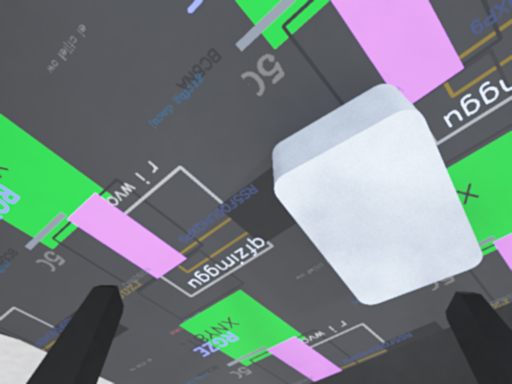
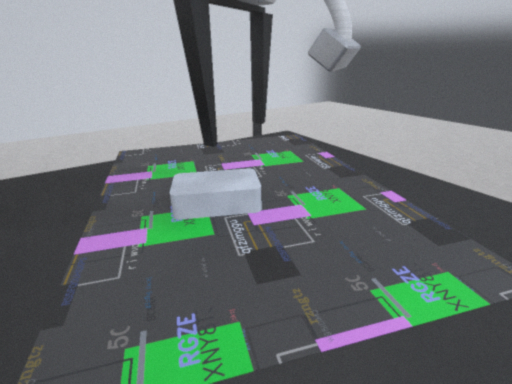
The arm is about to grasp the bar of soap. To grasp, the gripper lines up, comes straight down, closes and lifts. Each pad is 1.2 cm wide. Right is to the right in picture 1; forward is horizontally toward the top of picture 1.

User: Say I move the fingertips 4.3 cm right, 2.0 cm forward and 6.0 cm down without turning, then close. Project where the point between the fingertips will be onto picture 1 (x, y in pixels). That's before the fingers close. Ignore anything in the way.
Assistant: [384, 148]

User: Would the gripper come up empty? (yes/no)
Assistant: no

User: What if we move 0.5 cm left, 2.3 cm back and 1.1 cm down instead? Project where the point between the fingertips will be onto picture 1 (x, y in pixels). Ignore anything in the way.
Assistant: [267, 314]

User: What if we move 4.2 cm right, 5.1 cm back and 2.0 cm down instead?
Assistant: [372, 336]

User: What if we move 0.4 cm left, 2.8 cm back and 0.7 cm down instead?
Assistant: [269, 330]

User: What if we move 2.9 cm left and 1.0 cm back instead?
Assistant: [194, 318]
